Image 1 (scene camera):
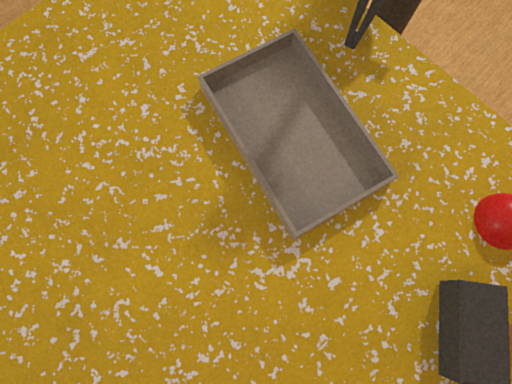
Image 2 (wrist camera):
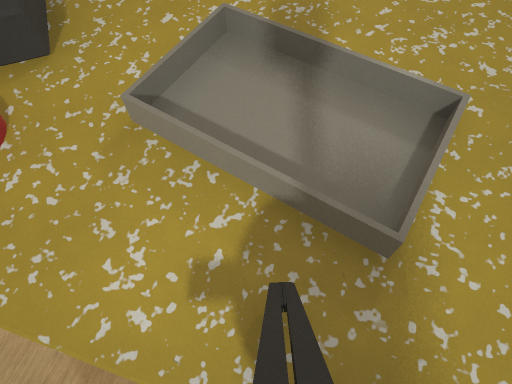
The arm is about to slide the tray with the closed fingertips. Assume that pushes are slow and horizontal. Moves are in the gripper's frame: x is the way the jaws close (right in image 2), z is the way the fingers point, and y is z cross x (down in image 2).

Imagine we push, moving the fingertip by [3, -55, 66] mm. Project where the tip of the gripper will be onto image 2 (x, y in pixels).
[279, 151]

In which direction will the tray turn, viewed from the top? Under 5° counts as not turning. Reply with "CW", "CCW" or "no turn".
no turn
